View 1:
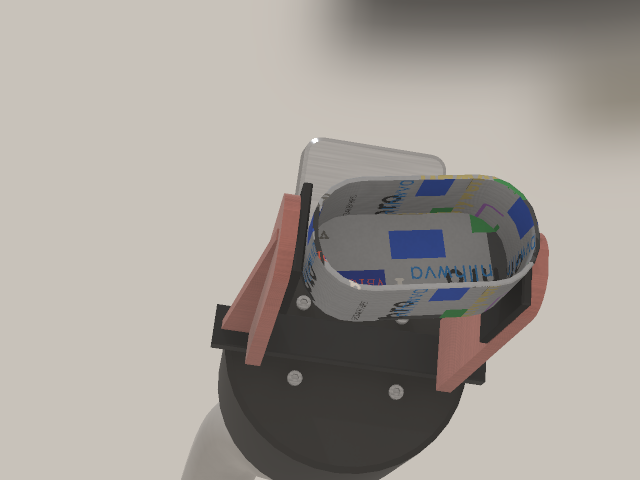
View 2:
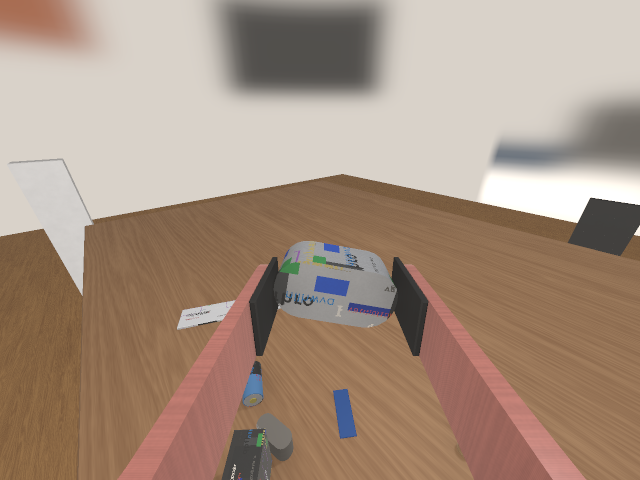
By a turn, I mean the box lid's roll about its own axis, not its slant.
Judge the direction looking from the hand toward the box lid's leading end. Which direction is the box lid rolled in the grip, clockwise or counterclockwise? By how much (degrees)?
clockwise, 11°
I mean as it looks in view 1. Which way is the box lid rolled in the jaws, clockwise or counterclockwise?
counterclockwise
